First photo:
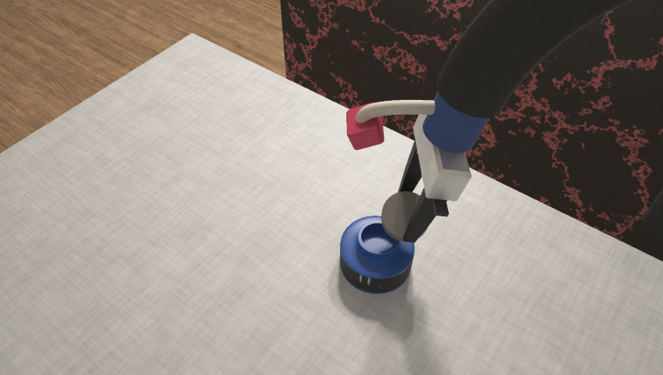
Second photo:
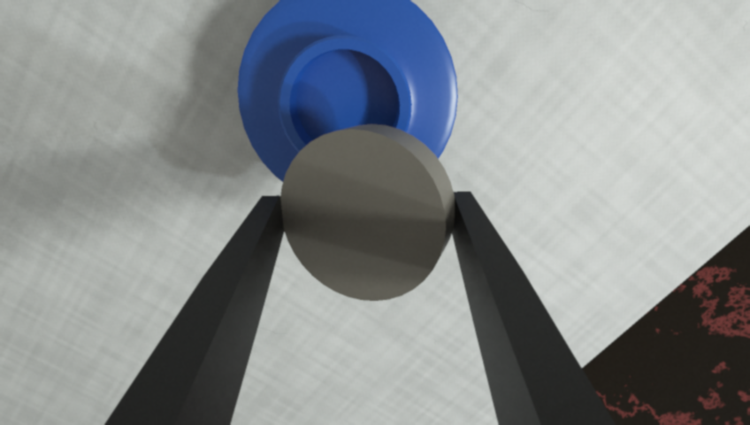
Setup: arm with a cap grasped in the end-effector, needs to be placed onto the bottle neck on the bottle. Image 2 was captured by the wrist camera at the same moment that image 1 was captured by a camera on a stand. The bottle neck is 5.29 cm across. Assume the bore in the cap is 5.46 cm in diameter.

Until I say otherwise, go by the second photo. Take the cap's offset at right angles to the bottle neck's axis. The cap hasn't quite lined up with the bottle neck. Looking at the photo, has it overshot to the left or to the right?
It has overshot to the right.
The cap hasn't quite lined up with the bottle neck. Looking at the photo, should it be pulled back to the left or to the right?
It should be pulled back to the left.
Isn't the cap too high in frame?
No
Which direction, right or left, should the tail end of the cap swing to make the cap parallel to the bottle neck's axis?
Right
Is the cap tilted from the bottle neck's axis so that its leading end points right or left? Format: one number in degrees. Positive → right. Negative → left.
21
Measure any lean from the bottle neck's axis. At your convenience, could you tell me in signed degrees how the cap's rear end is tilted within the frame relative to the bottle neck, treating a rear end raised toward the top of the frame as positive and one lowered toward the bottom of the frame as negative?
+3°
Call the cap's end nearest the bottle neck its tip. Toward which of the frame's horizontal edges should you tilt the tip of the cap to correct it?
Toward the top edge
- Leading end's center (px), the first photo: [405, 218]
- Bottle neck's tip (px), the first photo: [378, 236]
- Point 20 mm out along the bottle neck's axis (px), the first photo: [379, 227]
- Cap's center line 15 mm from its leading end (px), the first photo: [406, 214]
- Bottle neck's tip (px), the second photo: [344, 108]
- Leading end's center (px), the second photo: [375, 206]
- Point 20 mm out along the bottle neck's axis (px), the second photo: [340, 115]
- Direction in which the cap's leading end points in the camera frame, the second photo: [0.36, -0.29, 0.89]
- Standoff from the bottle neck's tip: 0.0223 m
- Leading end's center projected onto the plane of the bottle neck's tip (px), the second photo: [375, 187]
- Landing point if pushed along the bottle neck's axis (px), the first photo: [403, 229]
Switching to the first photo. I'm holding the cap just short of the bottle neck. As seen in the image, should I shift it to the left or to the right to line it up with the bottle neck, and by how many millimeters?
To the left, 29.5 mm
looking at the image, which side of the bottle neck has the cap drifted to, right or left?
right
